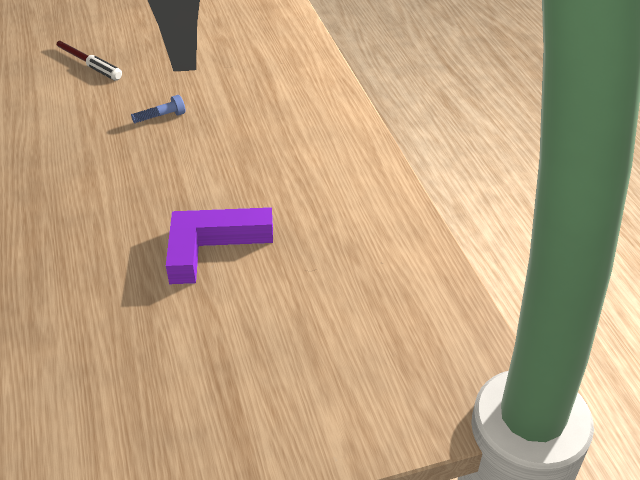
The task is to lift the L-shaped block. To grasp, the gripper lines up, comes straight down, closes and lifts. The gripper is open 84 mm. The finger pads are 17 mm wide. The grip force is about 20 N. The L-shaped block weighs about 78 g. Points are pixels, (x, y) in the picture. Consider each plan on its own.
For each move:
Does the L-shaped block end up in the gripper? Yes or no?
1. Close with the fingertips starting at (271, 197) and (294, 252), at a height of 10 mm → No
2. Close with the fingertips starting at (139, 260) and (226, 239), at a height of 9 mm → No
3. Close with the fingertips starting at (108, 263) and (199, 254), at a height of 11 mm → Yes
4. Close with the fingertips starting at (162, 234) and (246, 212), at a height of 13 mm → No
